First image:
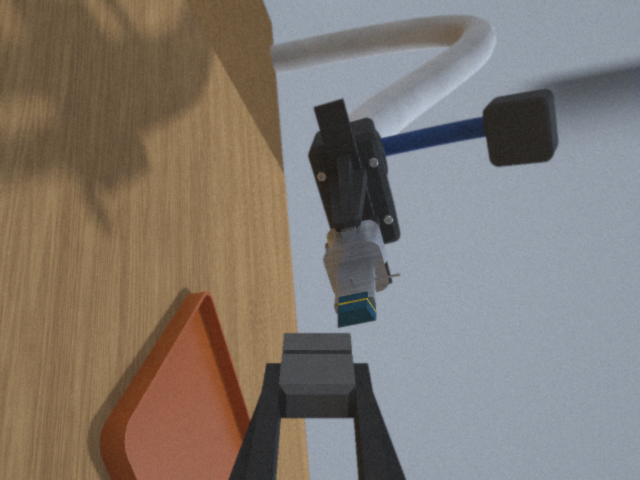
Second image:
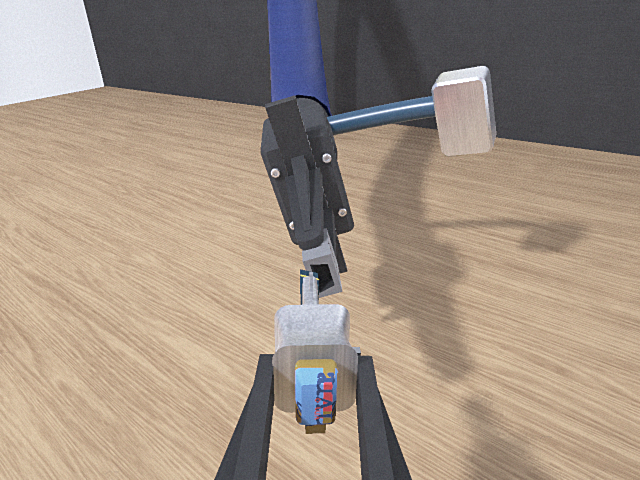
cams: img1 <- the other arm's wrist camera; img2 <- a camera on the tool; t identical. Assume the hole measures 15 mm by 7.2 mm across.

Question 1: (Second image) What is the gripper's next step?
Tilt the gripped fitting's back end 5 deg farther from the camera, pivoting on its tip. Turn it 17 deg counterclockwise, as seen from its back end. Move the gripped fitting 5.8 mm right and 11.9 mm farther from the camera. Then slide it straight in.
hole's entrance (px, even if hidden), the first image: [317, 349]
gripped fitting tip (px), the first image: [354, 317]
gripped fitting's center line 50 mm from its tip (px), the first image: [356, 250]
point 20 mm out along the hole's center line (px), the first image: [317, 312]
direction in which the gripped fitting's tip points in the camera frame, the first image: [-0.08, 0.45, -0.89]
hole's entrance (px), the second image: [323, 276]
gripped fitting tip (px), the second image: [308, 285]
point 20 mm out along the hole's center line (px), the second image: [326, 306]
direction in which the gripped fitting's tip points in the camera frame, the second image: [-0.05, -0.42, 0.90]
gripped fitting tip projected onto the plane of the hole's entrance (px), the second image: [306, 254]
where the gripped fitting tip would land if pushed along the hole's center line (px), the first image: [359, 358]
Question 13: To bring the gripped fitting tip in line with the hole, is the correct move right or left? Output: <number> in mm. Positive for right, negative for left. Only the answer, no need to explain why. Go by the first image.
-12.5
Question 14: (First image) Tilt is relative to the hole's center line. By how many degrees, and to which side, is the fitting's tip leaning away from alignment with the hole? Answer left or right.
5 degrees, left
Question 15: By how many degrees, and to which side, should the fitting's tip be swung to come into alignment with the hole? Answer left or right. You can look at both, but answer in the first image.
5 degrees, right
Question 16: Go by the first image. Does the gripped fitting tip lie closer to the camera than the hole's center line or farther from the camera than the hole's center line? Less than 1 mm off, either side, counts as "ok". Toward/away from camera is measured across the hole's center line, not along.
farther
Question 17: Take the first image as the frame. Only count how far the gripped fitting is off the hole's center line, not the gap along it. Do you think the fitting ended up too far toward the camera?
No
